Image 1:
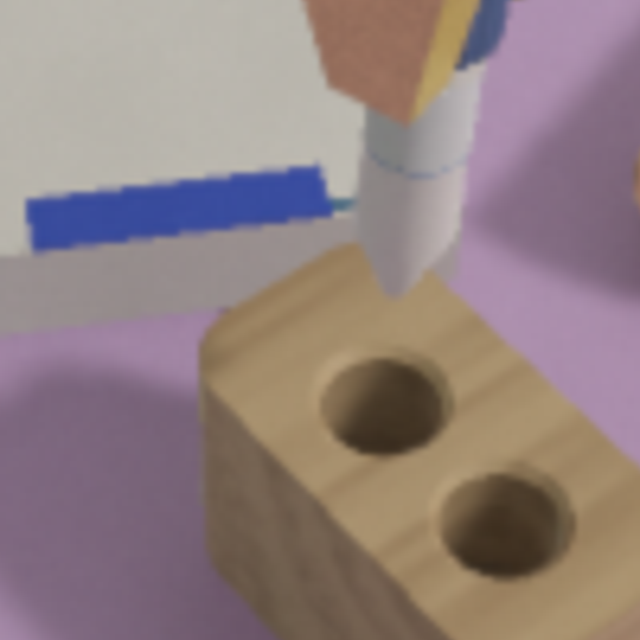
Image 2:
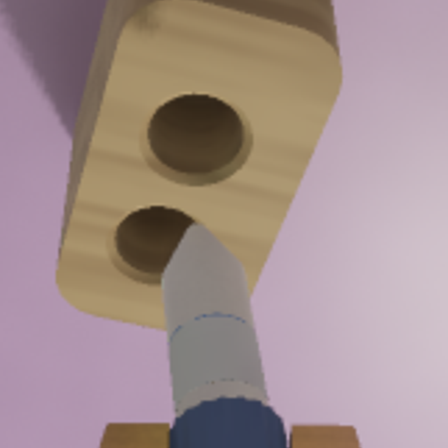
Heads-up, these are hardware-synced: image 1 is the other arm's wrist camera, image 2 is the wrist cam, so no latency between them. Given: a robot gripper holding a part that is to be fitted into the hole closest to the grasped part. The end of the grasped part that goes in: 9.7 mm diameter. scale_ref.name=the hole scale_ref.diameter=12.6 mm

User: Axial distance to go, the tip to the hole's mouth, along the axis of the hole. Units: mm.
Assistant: 18 mm
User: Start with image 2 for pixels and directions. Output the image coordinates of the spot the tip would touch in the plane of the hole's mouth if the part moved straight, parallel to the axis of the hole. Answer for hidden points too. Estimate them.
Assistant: (197, 142)
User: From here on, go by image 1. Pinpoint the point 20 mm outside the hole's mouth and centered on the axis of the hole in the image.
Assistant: (390, 274)
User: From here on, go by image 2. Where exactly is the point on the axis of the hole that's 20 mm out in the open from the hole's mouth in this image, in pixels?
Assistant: (194, 240)
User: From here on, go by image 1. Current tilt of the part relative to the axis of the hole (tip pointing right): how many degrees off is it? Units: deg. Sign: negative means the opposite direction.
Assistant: -3
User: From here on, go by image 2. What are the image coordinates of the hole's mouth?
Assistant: (195, 140)
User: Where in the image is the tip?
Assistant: (196, 231)
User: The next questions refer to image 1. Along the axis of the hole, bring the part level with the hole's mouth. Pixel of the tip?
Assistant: (386, 400)
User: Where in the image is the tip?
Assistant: (394, 288)
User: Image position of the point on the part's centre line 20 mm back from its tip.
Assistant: (417, 133)
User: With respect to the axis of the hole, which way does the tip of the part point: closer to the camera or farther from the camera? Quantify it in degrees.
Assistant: closer, 5°
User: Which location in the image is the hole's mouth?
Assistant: (381, 400)
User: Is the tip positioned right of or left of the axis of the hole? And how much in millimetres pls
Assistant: 0 mm
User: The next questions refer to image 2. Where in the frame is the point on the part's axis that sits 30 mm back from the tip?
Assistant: (223, 419)
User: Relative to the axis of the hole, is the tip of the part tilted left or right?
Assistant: left
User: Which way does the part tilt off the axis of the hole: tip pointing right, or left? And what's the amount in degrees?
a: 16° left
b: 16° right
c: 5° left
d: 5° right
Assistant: c
